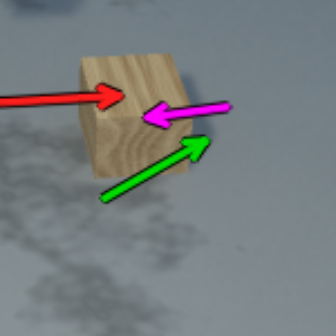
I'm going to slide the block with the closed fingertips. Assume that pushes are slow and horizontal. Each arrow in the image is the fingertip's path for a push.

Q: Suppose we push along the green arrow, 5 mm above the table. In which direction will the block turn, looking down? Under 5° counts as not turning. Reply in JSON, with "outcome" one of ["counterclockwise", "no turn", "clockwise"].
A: {"outcome": "counterclockwise"}
